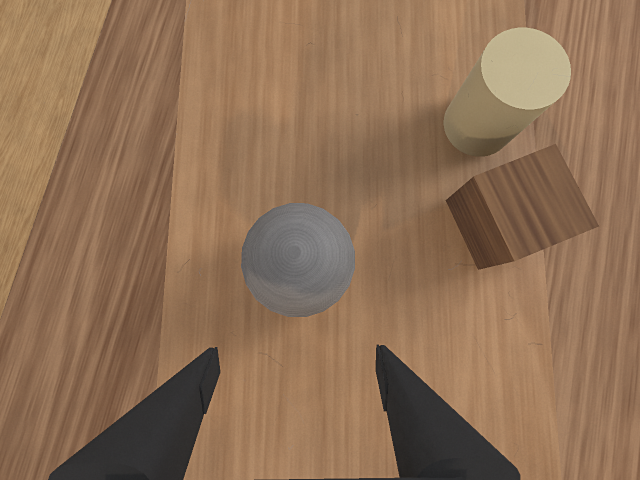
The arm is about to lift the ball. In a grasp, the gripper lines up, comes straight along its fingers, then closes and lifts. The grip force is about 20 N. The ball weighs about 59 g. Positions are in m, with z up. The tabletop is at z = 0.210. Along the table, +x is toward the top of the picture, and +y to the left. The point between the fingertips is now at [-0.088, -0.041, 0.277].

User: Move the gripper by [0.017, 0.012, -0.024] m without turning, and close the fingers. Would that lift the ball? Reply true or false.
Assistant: false

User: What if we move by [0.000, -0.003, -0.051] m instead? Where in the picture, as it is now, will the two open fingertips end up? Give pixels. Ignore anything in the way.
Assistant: [250, 346] and [369, 345]

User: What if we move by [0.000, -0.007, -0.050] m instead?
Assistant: [257, 347] and [376, 345]

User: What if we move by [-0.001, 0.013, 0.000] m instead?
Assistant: [185, 362] and [342, 359]

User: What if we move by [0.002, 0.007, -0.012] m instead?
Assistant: [209, 350] and [354, 348]

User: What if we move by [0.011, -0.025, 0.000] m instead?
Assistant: [283, 330] and [437, 327]

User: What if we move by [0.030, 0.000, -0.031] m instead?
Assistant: [237, 287] and [365, 285]
